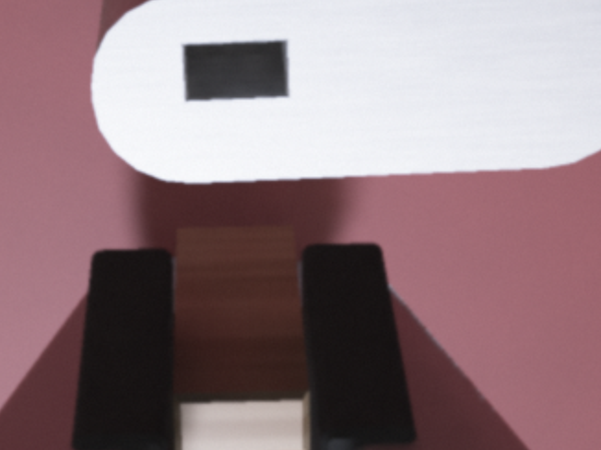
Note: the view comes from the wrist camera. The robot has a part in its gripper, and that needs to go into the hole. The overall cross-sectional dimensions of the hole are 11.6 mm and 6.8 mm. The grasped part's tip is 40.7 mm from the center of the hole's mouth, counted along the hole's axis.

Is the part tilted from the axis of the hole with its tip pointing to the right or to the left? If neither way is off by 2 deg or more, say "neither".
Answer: neither
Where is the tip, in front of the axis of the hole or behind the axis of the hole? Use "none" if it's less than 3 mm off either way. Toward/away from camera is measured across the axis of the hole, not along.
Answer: none
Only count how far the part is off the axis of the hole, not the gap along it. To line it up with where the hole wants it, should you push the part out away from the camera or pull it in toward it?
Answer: Push out
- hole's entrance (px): (235, 70)
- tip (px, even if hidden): (235, 251)
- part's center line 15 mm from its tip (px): (238, 343)
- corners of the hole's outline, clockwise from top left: (184, 45), (285, 41), (287, 95), (187, 99)
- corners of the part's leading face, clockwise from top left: (183, 230), (286, 227), (286, 271), (185, 274)
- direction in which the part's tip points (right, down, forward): [-0.01, -0.37, 0.93]
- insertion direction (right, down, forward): [-0.01, -0.37, 0.93]
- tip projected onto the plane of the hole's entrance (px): (228, 64)
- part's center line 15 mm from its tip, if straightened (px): (238, 343)
